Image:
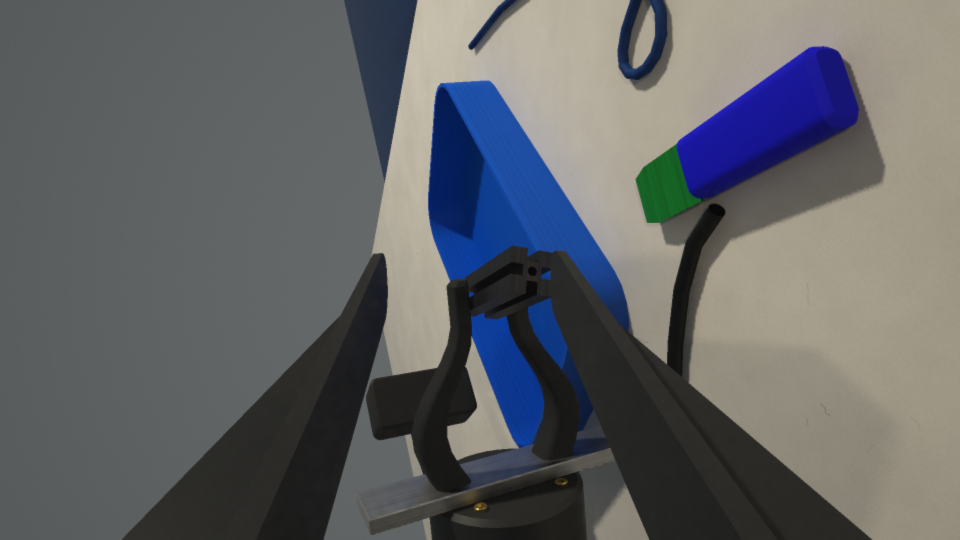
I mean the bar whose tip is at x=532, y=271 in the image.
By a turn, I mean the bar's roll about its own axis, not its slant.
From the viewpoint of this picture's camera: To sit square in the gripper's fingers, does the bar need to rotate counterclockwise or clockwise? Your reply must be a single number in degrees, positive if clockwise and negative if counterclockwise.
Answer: -16
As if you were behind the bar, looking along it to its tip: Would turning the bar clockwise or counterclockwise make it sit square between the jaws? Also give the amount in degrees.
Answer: Clockwise, 16°
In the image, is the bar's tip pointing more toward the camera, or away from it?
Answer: Toward
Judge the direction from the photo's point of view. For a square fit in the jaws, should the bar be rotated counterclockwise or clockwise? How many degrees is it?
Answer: Counterclockwise, 16°
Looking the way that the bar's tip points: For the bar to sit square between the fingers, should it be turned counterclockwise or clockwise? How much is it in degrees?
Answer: Clockwise, 16°
